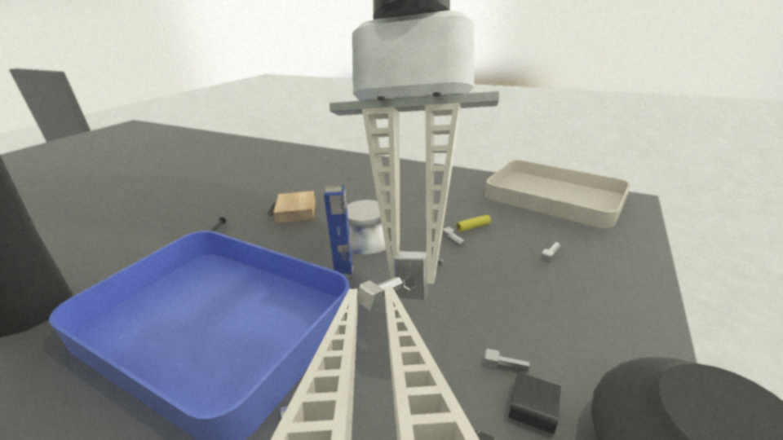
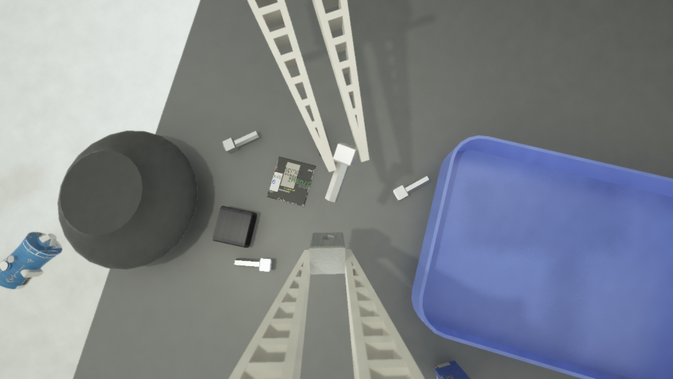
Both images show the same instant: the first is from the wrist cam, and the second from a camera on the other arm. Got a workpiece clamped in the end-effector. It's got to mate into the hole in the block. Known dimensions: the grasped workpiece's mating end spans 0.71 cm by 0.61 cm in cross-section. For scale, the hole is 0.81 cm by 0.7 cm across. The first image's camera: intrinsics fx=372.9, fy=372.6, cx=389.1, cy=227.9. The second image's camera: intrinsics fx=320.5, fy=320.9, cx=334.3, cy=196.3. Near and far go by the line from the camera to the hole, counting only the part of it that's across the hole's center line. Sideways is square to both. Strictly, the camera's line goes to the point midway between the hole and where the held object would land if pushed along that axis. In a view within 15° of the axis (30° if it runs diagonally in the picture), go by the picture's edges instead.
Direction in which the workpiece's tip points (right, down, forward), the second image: [-0.32, 0.92, 0.23]
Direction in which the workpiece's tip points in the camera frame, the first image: [0.54, -0.12, 0.83]
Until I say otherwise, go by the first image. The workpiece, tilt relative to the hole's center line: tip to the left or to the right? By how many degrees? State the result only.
19° right
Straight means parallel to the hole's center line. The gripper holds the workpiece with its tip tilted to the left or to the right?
The tip is tilted to the right.
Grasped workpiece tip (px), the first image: (397, 282)
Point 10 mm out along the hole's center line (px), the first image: (406, 288)
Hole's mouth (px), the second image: (327, 237)
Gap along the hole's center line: 24.5 mm
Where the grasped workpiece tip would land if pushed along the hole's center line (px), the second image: (331, 242)
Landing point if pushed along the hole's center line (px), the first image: (405, 269)
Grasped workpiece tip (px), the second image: (330, 200)
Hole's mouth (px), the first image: (409, 283)
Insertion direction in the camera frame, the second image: [0.01, 0.98, 0.18]
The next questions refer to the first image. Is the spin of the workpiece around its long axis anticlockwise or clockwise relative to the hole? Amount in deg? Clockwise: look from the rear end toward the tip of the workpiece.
20° clockwise
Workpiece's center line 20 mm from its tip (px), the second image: (342, 166)
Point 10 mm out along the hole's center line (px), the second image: (327, 221)
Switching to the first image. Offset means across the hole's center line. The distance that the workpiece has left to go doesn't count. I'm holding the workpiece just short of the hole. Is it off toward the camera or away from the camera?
It's off toward the camera.
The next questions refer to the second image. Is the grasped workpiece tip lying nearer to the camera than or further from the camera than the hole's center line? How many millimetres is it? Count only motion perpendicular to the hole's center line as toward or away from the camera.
9.0 mm nearer
